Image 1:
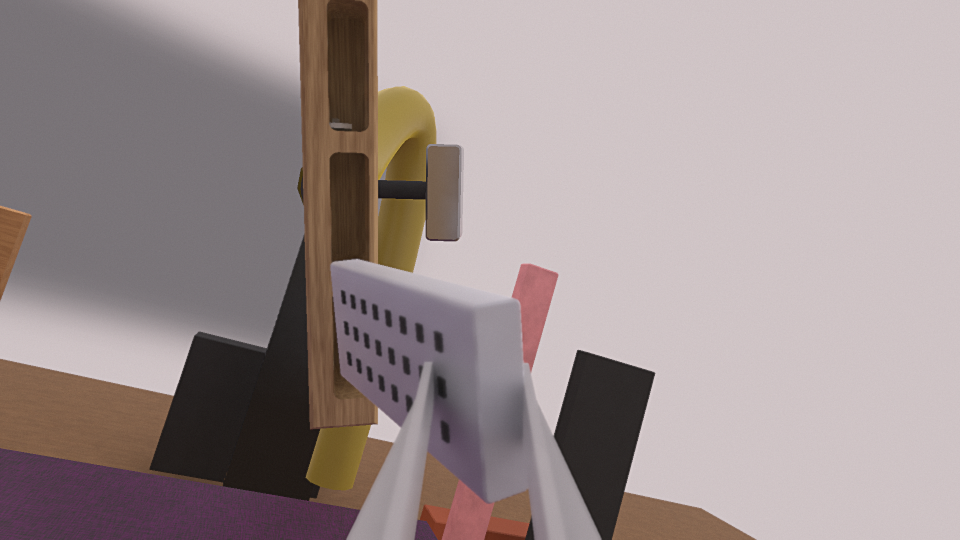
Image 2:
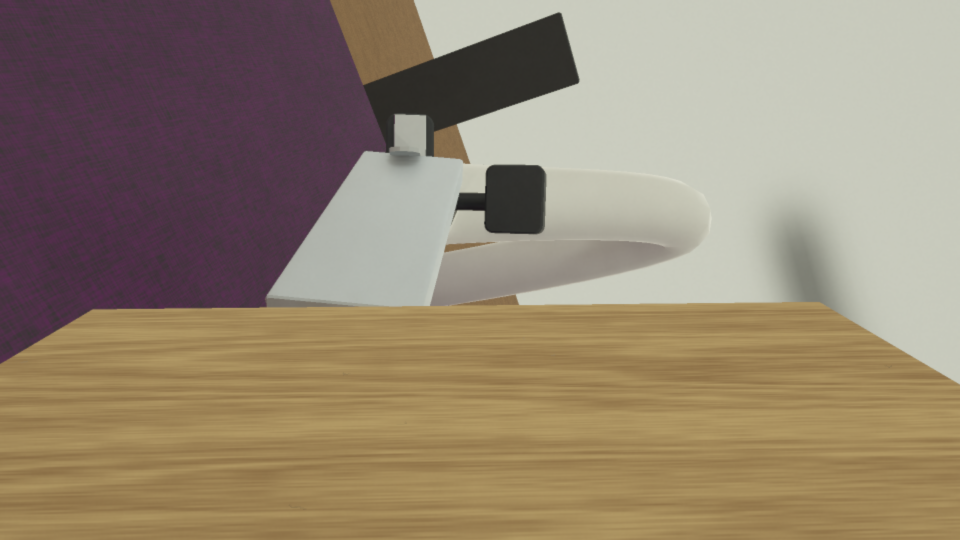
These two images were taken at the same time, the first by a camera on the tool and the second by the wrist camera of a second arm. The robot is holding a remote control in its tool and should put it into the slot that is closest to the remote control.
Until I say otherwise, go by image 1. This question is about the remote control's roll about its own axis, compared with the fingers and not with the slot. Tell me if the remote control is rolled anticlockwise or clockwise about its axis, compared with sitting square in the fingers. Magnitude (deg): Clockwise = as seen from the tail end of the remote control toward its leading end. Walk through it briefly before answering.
Across its leading end, its midline runs from (345, 261) to (355, 372)
Square in the fingers, that would run from (350, 261) to (351, 373)
So it's rolled about 5° anticlockwise
=> 5° anticlockwise

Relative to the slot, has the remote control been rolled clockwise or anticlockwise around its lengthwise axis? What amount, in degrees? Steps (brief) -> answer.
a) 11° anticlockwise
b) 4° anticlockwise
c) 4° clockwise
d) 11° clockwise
Across its leading end, its midline runs from (345, 261) to (355, 372)
Matched to the slot, that would run from (349, 261) to (352, 373)
So it's rolled about 4° anticlockwise
=> b

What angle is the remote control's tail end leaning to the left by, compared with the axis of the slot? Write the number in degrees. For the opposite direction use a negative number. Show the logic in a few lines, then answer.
Leading end at (350, 317)
50 mm back along its center line: (394, 342)
If it were straight, that would be at (354, 362)
The difference has a component of 41.9 px to the right
At about 3.08 px/mm, that's 41.9 / 3.08 = 13.6 mm
Its tail end leans asin(13.6 / 50) = 16° that way, so its leading end points to the left
=> -16

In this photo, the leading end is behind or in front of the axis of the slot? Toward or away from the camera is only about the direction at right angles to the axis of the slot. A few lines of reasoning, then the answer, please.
Image 1: leading end at (350, 317), slot at (351, 345)
Image 2: leading end at (343, 320), slot at (256, 347)
Let g be the gap along the axis, d the offset away from image 1's camera, and s the offset to the right in image 1
s ≈ 0.6 mm
In image 1 it looks -11.3 mm out along the axis: 0.33 g + 0.94 d = -11.3
In image 2 it looks 20.6 mm out along the axis: 0.5 g - 0.52 d + 0.69 s = 20.6
Solving: g = 20.4 mm, d = -19.2 mm
=> In front

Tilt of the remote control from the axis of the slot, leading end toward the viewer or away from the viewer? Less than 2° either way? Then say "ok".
Away

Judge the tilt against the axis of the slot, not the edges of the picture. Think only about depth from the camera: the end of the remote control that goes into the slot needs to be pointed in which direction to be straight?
Toward the camera

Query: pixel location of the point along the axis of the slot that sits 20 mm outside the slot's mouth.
(352, 361)

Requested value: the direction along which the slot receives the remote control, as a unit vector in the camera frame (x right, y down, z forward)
[-0.23, -0.21, 0.95]

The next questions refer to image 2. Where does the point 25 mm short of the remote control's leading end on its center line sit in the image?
(363, 275)

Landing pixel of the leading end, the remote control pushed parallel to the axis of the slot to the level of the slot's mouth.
(328, 348)

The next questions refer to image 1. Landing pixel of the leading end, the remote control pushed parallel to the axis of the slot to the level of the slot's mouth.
(349, 304)

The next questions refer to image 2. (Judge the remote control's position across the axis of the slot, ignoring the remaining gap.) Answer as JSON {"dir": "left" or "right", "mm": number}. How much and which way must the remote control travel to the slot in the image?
{"dir": "left", "mm": 19.2}

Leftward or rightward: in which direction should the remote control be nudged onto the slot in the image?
Leftward

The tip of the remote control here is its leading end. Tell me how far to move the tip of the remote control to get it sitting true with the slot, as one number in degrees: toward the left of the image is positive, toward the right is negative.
-6°

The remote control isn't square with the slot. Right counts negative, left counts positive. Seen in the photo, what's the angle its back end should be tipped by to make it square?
6°

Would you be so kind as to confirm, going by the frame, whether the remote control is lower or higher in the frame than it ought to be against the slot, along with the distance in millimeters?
Lower, 0.6 mm
